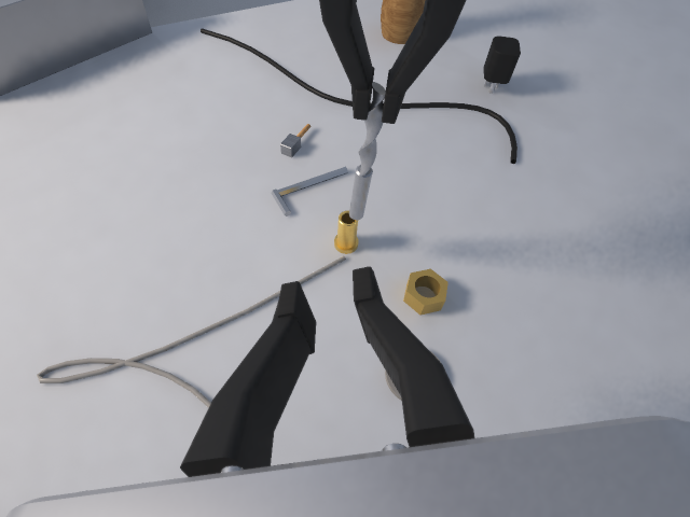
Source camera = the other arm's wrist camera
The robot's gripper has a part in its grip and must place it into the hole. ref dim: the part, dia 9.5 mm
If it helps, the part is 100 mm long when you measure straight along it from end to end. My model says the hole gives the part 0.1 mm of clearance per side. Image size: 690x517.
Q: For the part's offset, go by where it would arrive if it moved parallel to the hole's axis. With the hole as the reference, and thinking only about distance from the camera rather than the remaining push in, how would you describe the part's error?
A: Closer to the camera than the target
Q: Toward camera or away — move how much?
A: 8.6 mm away from the camera.
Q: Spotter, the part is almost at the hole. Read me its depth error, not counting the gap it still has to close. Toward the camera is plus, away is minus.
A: +8.6 mm
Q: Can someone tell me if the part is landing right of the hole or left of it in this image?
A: It's landing right of it.
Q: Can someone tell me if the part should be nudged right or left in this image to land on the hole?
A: It should be nudged left.
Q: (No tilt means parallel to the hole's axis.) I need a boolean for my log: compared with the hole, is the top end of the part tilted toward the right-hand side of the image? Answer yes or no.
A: yes
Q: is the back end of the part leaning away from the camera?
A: no
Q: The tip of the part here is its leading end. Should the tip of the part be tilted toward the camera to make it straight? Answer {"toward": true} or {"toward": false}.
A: {"toward": true}
